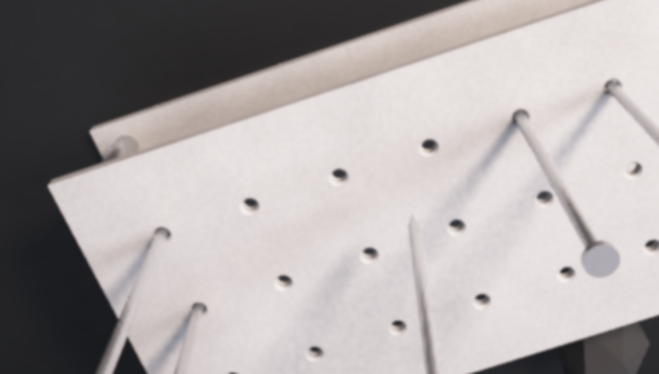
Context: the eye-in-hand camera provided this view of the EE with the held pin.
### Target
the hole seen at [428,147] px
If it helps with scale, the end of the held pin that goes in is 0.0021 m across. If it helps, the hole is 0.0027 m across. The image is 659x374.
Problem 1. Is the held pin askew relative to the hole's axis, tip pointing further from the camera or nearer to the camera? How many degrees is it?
10° nearer

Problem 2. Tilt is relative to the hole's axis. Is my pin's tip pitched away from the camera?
No.

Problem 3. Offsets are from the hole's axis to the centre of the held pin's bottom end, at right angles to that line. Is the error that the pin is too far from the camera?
Yes

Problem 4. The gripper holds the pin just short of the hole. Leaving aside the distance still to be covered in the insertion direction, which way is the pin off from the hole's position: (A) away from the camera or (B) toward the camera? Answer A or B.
A

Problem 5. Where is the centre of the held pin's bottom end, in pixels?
(412, 214)

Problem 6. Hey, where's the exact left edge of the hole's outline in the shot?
(421, 149)

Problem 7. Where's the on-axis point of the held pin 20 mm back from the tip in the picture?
(423, 300)

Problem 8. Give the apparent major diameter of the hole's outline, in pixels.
15

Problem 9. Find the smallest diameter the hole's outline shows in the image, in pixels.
14

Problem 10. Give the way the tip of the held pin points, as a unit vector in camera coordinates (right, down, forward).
[-0.06, -0.48, 0.87]

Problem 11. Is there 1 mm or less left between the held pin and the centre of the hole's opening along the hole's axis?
No

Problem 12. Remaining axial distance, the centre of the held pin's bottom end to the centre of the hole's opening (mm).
11.5 mm

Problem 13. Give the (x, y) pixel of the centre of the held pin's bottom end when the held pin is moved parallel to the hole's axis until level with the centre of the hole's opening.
(407, 184)

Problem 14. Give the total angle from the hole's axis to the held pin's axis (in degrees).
10

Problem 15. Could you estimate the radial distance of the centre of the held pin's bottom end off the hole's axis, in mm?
8.0
